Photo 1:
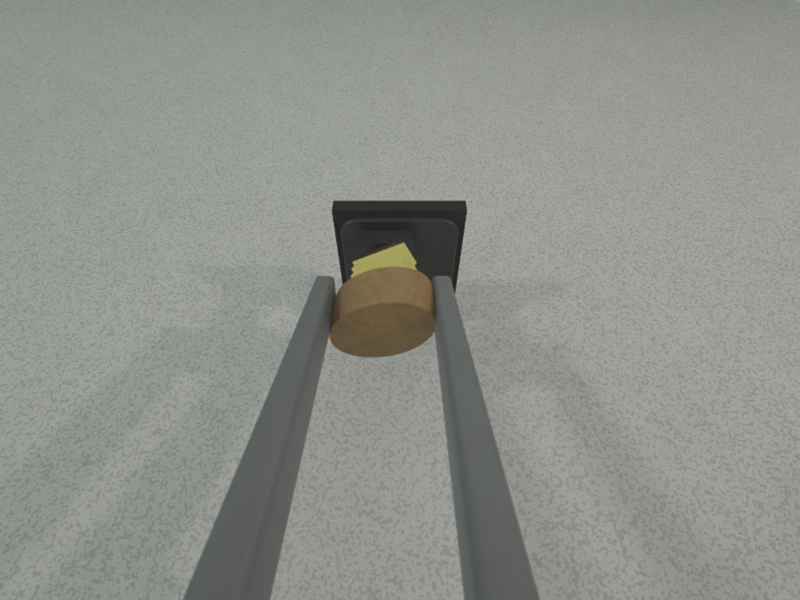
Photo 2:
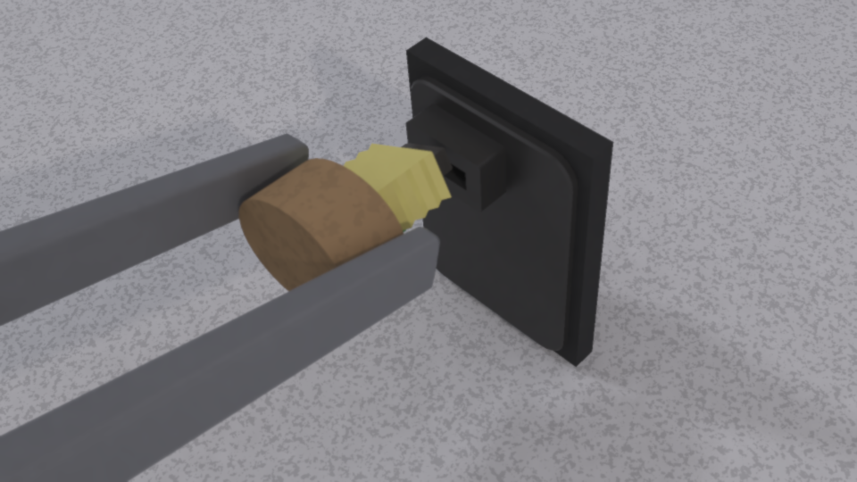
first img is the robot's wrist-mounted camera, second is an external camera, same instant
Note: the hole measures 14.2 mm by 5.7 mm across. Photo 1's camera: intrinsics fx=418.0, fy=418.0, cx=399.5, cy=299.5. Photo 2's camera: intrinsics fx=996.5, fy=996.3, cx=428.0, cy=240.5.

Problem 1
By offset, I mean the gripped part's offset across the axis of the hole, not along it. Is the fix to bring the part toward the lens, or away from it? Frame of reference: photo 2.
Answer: Away from the lens, 4.4 mm.
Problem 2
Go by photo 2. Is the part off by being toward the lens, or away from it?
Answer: Toward the lens, 4.4 mm.
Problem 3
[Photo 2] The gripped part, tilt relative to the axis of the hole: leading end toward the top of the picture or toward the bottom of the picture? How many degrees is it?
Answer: 0°
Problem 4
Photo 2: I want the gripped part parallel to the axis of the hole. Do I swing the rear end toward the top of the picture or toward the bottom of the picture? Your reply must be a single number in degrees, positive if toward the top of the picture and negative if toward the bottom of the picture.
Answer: 0
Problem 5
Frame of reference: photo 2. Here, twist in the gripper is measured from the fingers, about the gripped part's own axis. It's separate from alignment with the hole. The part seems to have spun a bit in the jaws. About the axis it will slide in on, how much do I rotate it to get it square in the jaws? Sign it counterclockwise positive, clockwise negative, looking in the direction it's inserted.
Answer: -26°
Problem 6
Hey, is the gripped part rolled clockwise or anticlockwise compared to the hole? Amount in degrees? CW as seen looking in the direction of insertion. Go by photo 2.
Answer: anticlockwise, 26°
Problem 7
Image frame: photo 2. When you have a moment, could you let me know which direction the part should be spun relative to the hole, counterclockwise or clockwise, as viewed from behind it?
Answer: Clockwise
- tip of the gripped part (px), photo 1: [384, 251]
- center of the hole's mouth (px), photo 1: [386, 257]
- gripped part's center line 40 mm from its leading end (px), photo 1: [381, 331]
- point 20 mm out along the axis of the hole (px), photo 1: [385, 292]
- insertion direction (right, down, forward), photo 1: [0.00, -0.75, 0.67]
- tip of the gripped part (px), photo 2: [430, 155]
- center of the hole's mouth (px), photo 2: [443, 167]
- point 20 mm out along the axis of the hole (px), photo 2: [379, 215]
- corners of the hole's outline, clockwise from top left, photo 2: [420, 144], [465, 172], [466, 190], [422, 161]
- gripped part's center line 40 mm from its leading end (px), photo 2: [292, 256]
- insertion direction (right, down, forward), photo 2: [0.71, -0.56, 0.44]
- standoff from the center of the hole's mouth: 3.4 mm
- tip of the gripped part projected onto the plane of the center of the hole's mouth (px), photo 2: [440, 147]
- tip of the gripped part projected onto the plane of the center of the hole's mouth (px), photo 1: [385, 246]
